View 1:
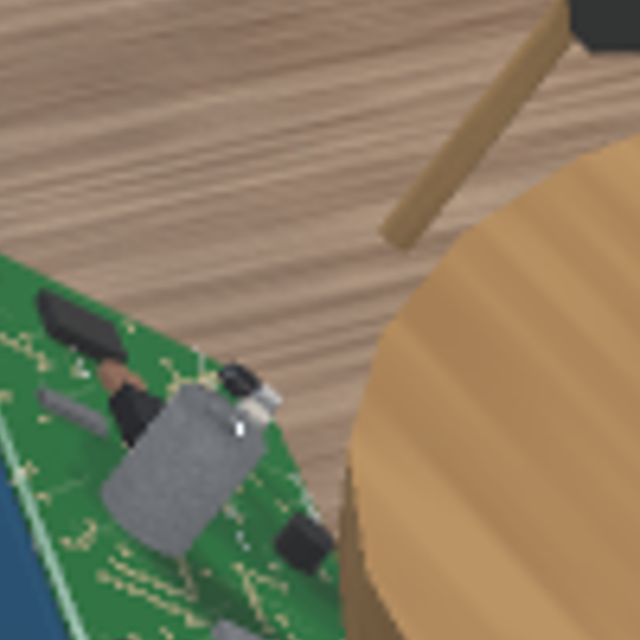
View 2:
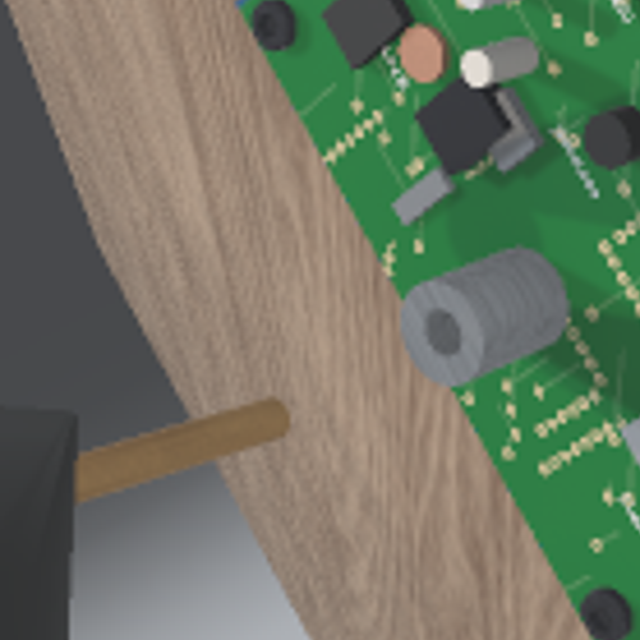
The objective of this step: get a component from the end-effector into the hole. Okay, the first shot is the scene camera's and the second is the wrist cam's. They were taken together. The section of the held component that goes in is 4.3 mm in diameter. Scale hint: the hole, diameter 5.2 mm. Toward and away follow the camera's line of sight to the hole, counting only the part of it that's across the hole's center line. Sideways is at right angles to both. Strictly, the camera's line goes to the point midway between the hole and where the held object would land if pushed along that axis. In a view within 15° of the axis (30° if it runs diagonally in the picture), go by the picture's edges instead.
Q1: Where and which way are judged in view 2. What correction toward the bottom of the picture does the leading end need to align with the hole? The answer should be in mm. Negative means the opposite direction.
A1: -1

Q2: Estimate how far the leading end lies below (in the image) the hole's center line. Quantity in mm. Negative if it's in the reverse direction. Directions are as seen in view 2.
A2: 1

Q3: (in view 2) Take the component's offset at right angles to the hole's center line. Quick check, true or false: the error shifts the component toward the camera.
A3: True

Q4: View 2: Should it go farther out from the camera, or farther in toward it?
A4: Farther out from the camera, 2 mm.

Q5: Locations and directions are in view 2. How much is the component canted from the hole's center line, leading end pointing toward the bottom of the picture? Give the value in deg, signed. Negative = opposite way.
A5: 4.5
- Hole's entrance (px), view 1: (223, 419)
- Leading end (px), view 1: (393, 241)
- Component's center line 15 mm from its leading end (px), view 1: (478, 131)
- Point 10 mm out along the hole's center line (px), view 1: (276, 352)
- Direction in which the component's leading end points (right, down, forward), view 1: [-0.60, 0.72, 0.35]
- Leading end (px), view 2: (275, 417)
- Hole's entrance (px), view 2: (441, 334)
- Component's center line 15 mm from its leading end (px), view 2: (160, 453)
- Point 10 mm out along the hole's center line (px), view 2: (379, 360)
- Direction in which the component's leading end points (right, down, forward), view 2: [0.65, -0.10, 0.75]
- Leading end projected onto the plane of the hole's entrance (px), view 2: (457, 339)
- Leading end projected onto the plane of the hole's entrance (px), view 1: (239, 433)

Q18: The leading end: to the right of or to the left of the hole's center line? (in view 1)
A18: Right
